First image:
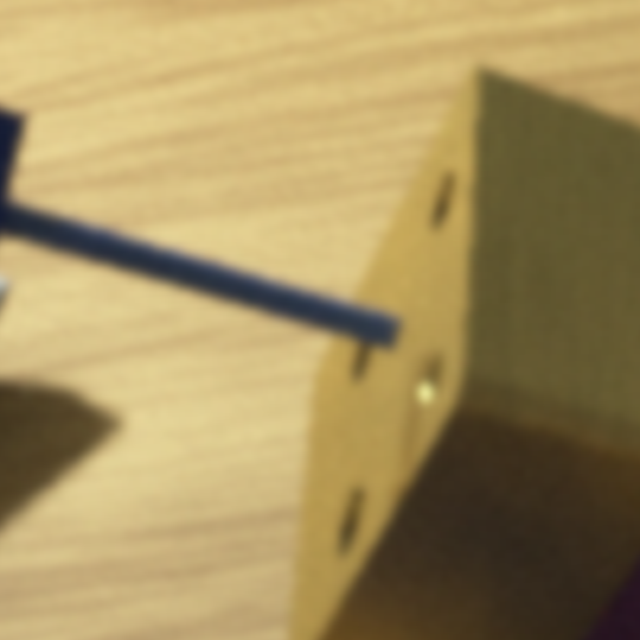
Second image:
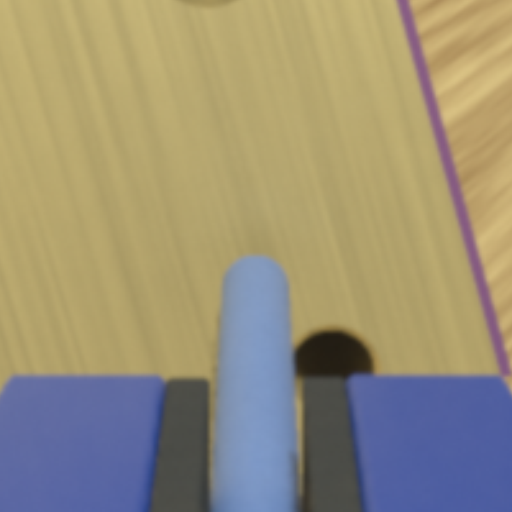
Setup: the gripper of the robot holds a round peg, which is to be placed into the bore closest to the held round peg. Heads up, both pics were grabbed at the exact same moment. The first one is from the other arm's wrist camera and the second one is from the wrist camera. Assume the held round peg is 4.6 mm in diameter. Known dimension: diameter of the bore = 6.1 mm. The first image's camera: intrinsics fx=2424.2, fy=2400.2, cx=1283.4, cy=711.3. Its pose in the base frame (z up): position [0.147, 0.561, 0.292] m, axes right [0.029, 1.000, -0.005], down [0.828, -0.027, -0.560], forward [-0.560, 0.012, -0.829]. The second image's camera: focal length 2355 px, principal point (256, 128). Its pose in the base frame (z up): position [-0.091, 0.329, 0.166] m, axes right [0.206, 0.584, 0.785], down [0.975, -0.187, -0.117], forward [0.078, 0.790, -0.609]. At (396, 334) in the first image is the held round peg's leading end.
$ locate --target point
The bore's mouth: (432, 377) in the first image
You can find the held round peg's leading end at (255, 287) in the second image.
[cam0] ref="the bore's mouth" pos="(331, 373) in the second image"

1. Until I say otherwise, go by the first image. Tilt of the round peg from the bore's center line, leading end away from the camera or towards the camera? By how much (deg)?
0°
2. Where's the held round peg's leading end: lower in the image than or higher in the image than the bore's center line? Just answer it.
higher
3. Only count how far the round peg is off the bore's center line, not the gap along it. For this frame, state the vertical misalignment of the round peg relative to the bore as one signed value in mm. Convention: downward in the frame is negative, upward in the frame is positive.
+3.9 mm
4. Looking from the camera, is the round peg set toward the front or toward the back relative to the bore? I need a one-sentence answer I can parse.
It is set toward the back.
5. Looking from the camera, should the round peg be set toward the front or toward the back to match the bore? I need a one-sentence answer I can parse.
It should be set toward the front.
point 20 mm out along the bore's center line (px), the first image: (265, 328)
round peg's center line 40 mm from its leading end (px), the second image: (255, 478)
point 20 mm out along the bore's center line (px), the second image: (342, 464)
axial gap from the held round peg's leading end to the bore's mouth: 3.9 mm
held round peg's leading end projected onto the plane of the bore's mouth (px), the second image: (255, 273)
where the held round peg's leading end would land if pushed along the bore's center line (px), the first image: (426, 343)
